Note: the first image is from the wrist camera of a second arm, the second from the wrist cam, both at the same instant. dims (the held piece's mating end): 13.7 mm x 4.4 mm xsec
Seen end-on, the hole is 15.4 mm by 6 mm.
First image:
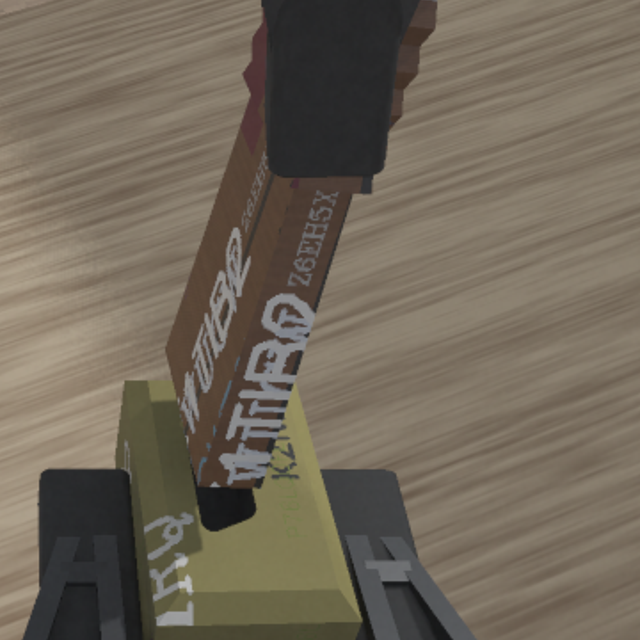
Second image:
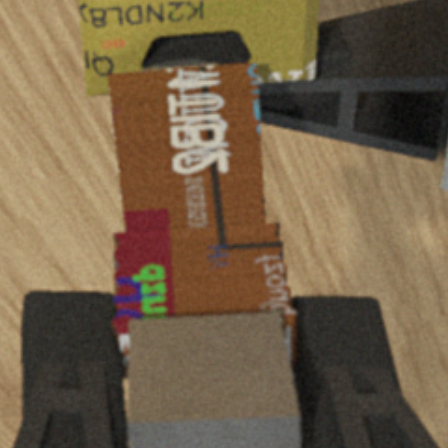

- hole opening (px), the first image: x=220, y=471
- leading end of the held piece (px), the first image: x=197, y=453
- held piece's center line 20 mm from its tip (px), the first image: x=244, y=308
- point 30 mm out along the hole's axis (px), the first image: x=268, y=251
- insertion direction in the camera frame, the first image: [-0.06, 0.73, 0.68]
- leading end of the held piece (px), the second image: x=180, y=65
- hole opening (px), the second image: x=195, y=50
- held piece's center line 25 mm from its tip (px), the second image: x=189, y=172
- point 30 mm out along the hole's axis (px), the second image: x=223, y=201
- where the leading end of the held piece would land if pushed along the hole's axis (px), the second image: x=180, y=64
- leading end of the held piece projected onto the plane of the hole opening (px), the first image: x=197, y=456

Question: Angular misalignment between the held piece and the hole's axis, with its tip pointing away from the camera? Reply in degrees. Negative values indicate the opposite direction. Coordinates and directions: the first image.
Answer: -5

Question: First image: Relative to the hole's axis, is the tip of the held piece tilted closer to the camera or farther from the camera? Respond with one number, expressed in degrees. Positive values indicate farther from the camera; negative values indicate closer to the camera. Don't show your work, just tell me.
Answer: -5

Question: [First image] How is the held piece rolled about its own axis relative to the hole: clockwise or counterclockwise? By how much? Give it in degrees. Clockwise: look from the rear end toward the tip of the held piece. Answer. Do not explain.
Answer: 2 degrees counterclockwise

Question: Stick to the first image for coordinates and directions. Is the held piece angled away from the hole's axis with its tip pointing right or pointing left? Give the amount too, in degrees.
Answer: 5 degrees left

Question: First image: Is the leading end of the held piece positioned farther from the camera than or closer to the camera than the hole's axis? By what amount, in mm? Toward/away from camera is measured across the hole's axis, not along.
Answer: 1.5 mm farther

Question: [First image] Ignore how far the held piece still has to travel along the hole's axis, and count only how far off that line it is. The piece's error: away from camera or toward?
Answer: Away from the camera.

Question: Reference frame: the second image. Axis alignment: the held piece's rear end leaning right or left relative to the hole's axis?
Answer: left

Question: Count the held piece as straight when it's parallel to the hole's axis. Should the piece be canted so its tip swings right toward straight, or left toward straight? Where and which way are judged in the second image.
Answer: Left
